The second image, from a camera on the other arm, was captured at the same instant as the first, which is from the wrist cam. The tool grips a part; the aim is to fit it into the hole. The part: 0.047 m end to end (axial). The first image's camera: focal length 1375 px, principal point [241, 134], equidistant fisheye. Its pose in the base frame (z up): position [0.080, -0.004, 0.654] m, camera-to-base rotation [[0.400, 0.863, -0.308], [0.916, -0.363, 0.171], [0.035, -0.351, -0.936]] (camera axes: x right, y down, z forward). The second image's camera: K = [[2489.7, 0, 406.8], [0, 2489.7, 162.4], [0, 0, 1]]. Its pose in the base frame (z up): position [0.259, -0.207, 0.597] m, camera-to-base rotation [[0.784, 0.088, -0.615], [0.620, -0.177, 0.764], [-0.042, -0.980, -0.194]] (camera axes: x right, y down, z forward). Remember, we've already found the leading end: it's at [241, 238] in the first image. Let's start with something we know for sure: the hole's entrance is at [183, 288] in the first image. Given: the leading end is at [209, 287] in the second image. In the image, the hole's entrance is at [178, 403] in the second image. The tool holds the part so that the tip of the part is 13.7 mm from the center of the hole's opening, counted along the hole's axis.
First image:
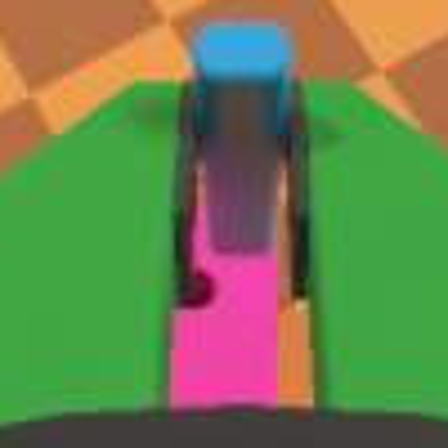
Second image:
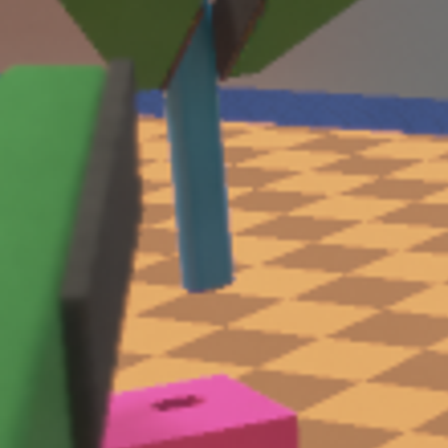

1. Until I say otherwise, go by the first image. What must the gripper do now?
Tilt the part's back end 2 degrees to the right, pivoting on its leading end. Shift the part 5.9 mm to the left and 1.9 mm toward the bottom of the picture. Then slide it straight in.
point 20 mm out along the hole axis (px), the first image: [182, 237]
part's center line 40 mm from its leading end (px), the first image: [241, 85]
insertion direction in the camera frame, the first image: [-0.04, 0.35, 0.94]
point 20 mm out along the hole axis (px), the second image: [168, 248]
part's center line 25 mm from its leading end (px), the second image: [191, 93]
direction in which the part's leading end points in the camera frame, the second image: [0.07, 0.97, 0.21]
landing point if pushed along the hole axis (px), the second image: [215, 391]
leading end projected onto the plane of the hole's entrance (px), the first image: [237, 272]
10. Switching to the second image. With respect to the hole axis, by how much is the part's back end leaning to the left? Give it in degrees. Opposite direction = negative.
2
